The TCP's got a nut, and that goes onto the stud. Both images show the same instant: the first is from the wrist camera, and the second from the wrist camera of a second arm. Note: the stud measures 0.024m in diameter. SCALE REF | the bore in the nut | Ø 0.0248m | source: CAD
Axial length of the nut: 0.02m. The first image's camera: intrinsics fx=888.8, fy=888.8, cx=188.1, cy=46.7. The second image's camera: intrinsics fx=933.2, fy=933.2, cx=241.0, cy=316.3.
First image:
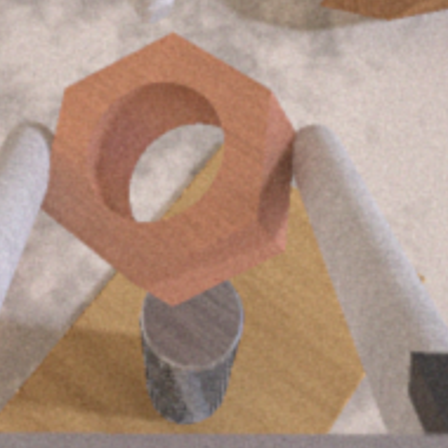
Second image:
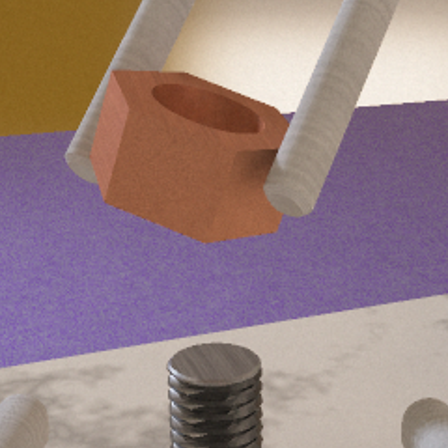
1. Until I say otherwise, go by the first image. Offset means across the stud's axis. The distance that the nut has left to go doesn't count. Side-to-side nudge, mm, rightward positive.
2.0 mm
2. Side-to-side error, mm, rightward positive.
-2.0 mm
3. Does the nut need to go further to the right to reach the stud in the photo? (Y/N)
Y
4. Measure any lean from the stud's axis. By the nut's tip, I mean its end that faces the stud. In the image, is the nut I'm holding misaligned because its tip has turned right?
Yes
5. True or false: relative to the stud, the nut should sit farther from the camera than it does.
False
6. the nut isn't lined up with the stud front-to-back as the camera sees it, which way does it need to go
forward, toward the camera
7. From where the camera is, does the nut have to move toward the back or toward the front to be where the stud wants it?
front
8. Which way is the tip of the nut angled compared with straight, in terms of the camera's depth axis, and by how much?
Away from the camera, 6.0°
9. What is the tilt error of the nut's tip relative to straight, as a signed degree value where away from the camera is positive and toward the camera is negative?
+6.0°
